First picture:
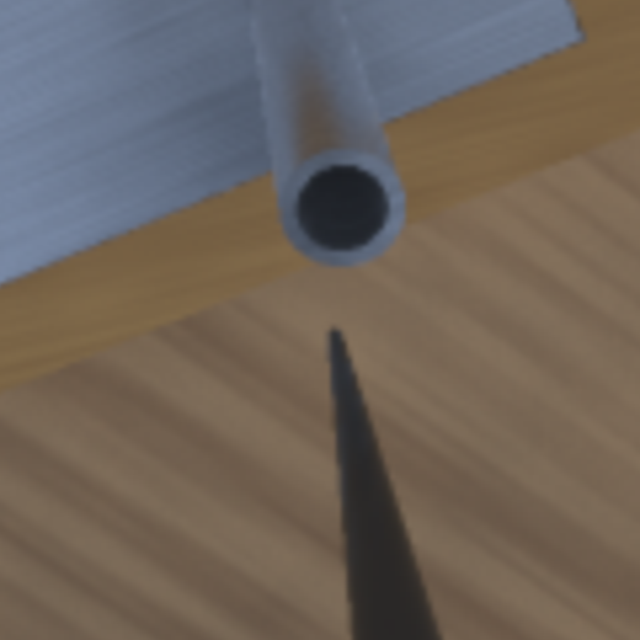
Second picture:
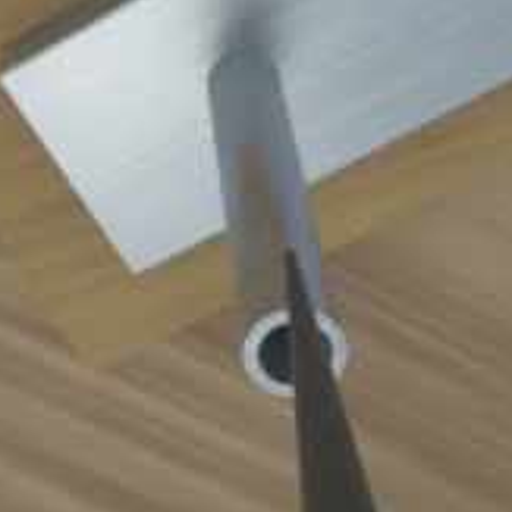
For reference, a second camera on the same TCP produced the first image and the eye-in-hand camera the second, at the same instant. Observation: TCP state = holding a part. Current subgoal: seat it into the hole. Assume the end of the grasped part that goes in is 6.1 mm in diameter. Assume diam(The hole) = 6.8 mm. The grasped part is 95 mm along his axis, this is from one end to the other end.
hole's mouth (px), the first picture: [342, 208]
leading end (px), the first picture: [335, 335]
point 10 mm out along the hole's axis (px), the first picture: [355, 261]
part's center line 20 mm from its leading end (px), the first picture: [364, 479]
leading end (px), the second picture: [289, 256]
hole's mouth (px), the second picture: [295, 353]
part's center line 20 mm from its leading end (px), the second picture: [314, 383]
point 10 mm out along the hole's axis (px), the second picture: [308, 421]
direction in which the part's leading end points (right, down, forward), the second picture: [0.03, -0.29, 0.96]
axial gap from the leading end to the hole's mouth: 0.02 cm
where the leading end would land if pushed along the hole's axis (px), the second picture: [289, 255]
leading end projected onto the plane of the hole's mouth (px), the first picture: [335, 334]
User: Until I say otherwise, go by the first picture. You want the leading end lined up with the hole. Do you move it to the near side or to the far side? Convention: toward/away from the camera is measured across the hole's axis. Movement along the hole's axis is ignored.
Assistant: near side
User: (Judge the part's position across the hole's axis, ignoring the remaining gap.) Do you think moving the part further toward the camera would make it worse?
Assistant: No
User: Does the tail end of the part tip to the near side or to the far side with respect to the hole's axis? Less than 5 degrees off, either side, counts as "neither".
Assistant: neither
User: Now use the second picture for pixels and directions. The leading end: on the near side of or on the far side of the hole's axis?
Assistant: near side
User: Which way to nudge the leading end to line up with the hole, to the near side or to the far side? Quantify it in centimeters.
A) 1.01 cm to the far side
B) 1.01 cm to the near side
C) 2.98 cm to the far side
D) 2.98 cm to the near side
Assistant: A
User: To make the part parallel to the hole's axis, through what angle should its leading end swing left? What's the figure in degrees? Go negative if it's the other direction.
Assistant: 0
